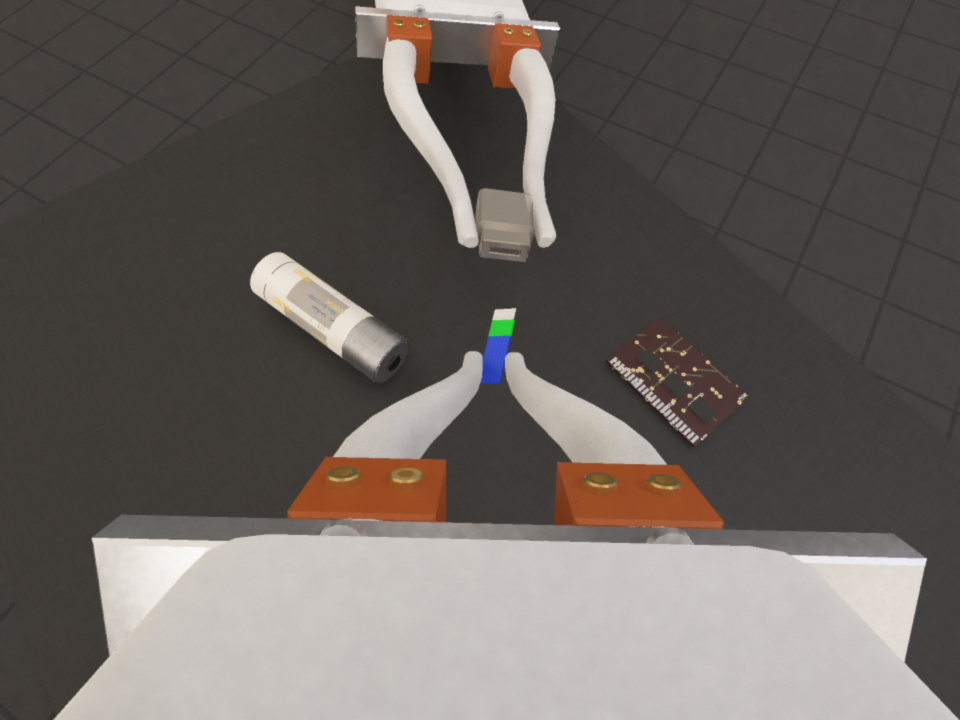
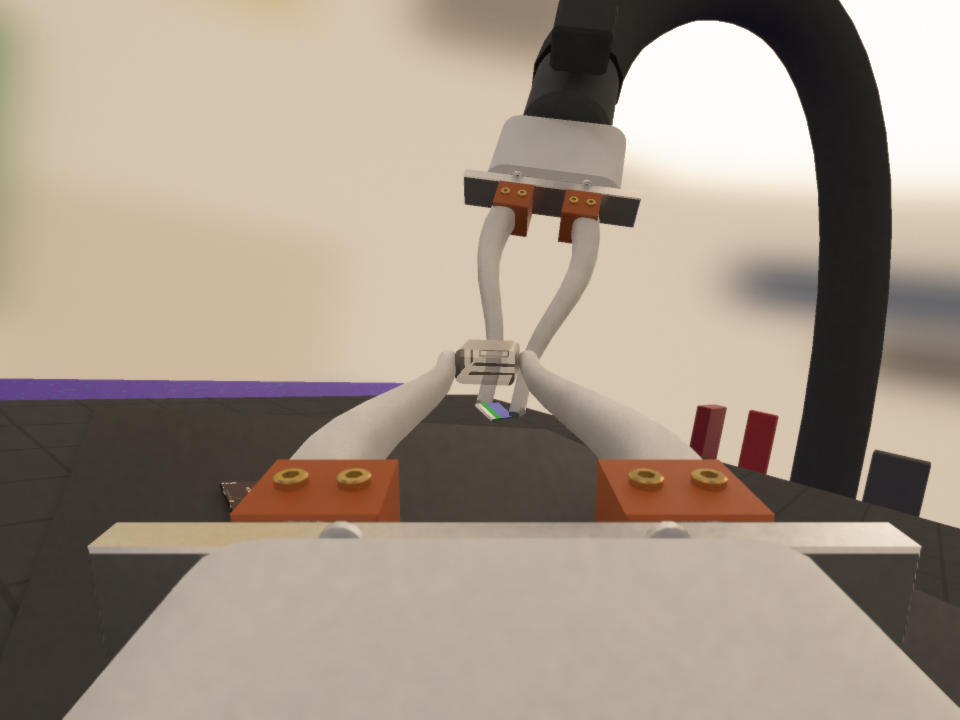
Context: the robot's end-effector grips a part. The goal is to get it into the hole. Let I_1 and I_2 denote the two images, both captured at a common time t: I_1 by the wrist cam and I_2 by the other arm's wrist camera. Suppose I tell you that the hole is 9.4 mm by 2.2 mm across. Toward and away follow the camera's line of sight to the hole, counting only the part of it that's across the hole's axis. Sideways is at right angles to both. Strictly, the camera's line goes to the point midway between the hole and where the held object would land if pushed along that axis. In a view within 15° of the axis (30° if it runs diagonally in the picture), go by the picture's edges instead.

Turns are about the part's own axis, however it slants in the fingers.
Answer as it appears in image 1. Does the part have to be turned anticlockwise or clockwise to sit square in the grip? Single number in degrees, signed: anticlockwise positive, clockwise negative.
-30.4
